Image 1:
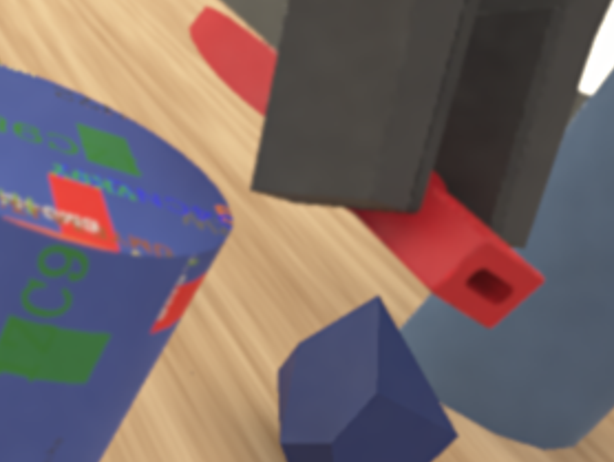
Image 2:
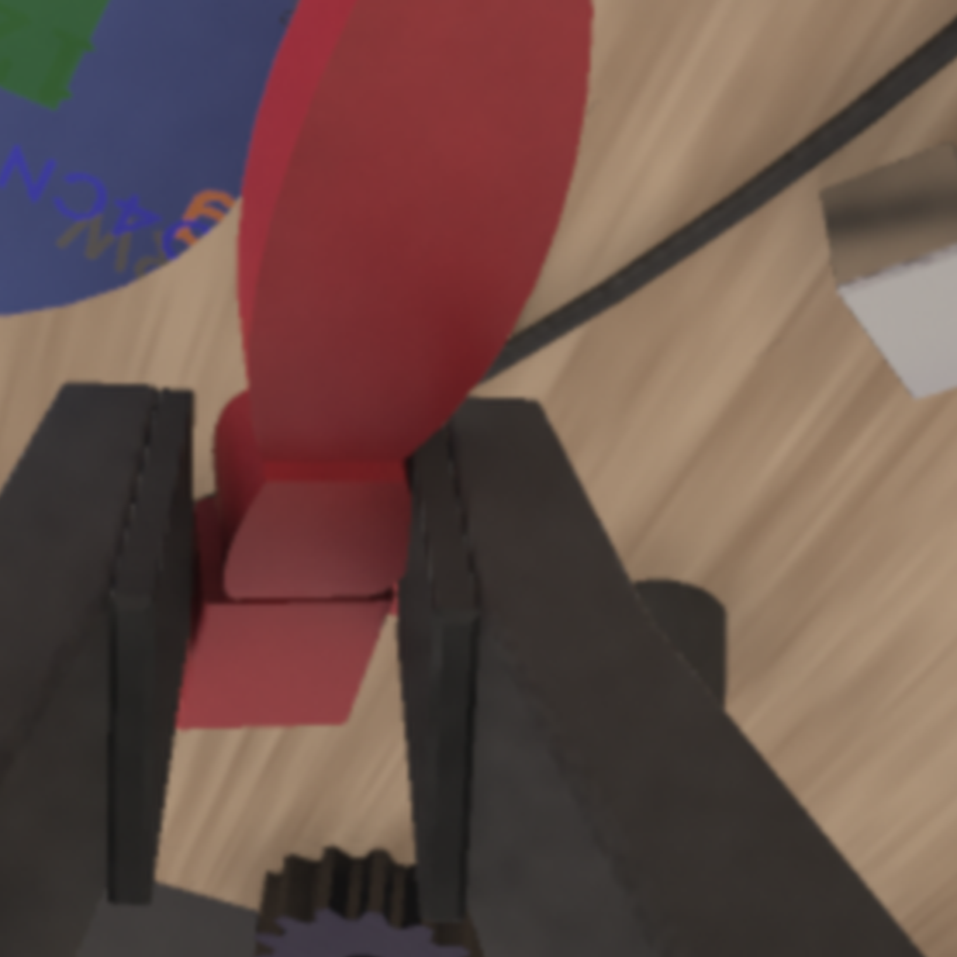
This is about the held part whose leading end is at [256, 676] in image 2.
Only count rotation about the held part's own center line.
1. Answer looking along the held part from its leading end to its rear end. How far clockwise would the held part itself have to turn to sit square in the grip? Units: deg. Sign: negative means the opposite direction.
-9
